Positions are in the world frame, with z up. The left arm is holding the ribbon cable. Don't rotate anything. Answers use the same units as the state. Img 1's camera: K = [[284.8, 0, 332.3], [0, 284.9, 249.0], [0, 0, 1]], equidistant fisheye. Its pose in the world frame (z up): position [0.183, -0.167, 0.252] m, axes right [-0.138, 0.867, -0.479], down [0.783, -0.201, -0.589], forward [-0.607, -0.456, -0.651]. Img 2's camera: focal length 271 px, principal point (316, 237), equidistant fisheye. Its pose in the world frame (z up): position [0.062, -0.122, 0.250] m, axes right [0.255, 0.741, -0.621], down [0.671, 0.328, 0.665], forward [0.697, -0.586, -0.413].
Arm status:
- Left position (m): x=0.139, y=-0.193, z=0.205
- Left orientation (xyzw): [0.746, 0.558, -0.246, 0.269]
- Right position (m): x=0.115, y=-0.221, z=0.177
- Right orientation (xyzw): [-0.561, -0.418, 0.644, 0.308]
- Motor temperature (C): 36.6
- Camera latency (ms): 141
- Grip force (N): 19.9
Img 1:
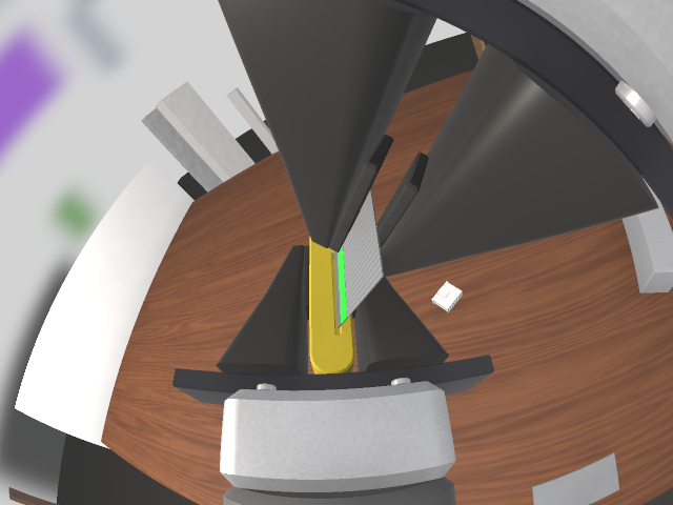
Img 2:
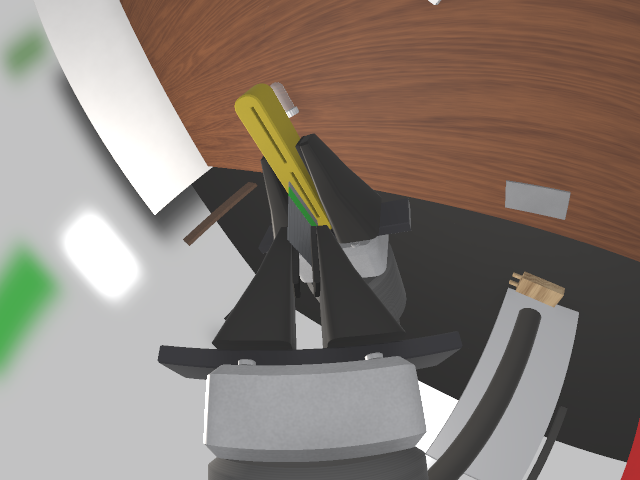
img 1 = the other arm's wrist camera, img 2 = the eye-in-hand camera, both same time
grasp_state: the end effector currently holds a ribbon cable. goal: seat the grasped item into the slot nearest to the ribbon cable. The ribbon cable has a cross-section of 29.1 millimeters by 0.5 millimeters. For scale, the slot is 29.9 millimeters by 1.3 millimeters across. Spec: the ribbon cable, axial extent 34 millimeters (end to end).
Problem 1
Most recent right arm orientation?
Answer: [-0.561, -0.418, 0.644, 0.308]
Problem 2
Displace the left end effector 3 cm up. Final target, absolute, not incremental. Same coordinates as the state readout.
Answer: x=0.139, y=-0.193, z=0.235
